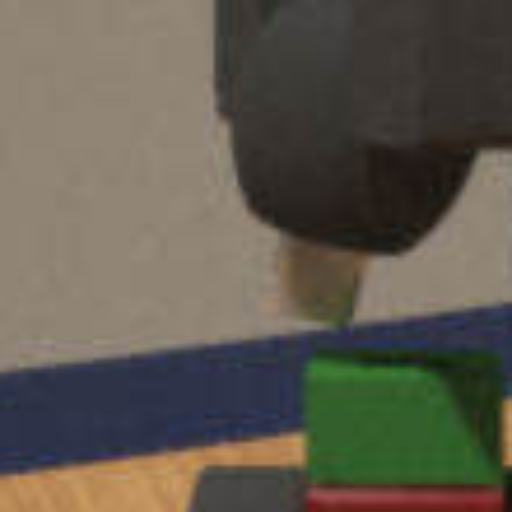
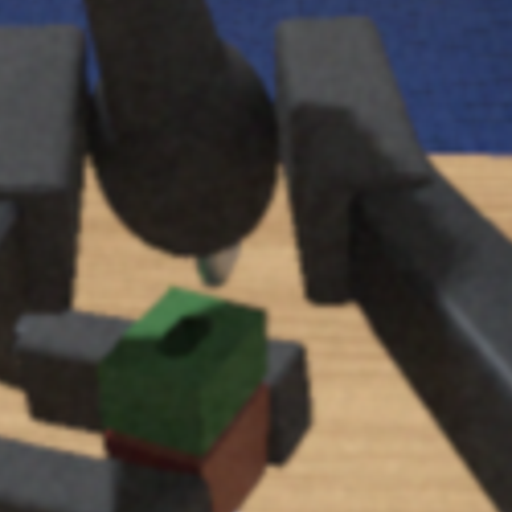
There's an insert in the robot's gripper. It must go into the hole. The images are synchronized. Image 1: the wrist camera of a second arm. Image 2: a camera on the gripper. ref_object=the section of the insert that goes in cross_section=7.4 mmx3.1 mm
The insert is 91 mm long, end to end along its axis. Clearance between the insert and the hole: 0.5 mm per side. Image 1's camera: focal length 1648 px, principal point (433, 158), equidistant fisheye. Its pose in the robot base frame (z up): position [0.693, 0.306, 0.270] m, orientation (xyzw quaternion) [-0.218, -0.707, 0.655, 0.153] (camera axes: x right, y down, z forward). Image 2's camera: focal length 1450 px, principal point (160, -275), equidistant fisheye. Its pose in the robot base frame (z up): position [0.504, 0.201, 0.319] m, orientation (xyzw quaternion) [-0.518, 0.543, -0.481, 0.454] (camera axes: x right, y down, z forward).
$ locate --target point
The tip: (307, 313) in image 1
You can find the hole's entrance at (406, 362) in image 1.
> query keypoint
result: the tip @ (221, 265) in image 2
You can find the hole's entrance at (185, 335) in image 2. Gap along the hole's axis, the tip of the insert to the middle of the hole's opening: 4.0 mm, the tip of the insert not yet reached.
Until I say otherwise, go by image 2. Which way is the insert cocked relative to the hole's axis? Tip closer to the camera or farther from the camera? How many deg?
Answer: 11 deg farther
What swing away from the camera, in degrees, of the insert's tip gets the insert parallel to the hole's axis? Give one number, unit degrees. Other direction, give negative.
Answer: -11
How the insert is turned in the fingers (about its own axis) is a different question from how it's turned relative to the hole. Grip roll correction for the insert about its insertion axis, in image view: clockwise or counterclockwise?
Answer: counterclockwise
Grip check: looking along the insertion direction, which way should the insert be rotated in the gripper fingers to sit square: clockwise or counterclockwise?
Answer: Counterclockwise
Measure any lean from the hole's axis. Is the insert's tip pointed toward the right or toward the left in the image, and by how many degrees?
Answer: Toward the right, 12°
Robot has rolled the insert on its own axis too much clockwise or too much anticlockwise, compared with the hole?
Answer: anticlockwise
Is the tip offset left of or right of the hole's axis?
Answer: Right
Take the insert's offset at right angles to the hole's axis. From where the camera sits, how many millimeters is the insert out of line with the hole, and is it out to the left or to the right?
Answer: 3.8 mm, to the right
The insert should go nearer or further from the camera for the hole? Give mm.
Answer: Nearer, 7.0 mm.
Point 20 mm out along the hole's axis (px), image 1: (406, 115)
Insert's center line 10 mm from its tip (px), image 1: (337, 196)
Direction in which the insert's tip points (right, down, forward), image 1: [-0.26, 0.95, 0.19]
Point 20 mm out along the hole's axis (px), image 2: (181, 162)
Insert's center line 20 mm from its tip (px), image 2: (177, 117)
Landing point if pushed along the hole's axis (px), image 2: (221, 296)
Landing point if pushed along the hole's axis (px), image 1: (307, 361)
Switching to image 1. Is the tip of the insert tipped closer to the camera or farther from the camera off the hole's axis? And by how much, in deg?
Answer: 7 deg farther
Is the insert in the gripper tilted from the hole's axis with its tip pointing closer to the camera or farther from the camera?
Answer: Farther
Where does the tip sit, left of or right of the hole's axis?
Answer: Left
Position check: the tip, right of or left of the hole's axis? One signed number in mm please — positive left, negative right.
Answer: 8.0
